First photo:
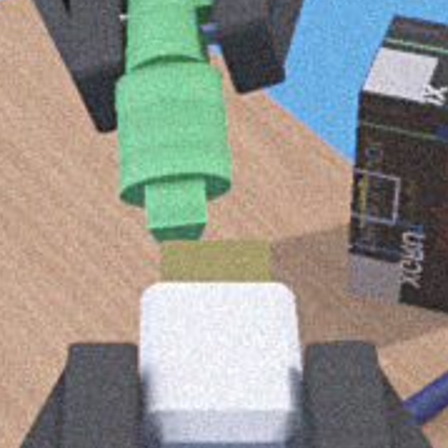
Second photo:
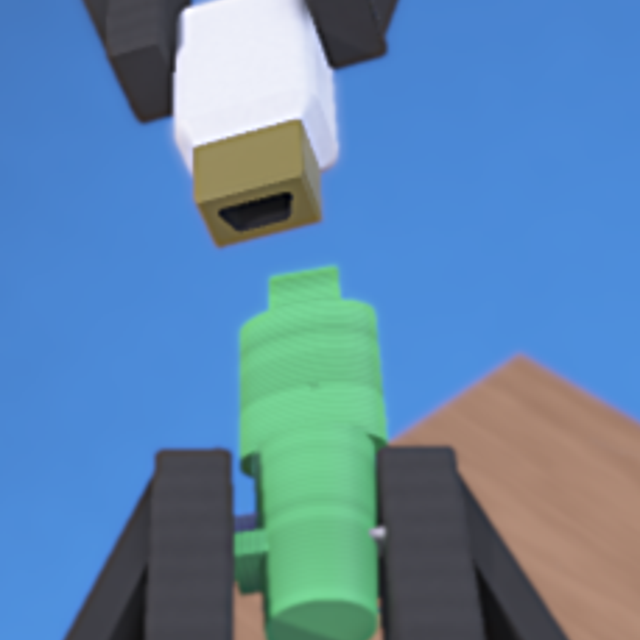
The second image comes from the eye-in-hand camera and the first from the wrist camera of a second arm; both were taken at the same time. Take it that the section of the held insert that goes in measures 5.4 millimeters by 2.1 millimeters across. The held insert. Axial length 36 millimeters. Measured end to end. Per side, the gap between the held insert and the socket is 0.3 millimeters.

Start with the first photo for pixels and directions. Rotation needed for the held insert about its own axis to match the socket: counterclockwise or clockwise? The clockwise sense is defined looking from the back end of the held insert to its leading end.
Counterclockwise

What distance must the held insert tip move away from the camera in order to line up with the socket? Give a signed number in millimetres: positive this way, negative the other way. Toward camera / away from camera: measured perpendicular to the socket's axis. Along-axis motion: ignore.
-1.7

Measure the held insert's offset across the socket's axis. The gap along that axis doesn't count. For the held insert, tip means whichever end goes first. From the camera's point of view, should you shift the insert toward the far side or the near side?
The near side

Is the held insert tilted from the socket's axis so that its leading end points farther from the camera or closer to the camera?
Farther

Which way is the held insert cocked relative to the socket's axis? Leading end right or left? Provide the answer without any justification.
Right

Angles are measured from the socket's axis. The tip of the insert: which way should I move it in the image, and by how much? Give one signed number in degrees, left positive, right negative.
2°

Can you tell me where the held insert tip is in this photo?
(178, 233)

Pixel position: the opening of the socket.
(214, 265)

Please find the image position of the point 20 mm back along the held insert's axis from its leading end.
(169, 83)

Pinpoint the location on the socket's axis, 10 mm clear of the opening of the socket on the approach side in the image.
(211, 195)

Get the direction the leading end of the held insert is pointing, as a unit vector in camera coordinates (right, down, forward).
[0.04, 0.81, -0.59]

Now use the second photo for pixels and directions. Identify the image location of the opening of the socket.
(258, 213)

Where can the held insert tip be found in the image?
(305, 281)

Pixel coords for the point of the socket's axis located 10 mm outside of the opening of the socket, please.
(261, 304)

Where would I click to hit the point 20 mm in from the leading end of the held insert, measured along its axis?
(312, 453)

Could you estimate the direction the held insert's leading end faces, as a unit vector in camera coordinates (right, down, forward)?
[0.00, -0.70, 0.71]

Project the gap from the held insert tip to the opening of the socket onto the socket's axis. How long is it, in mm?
6.8 mm

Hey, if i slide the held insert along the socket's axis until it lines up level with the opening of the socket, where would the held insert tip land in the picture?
(302, 220)

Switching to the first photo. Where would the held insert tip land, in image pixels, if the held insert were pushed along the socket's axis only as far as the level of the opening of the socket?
(178, 282)
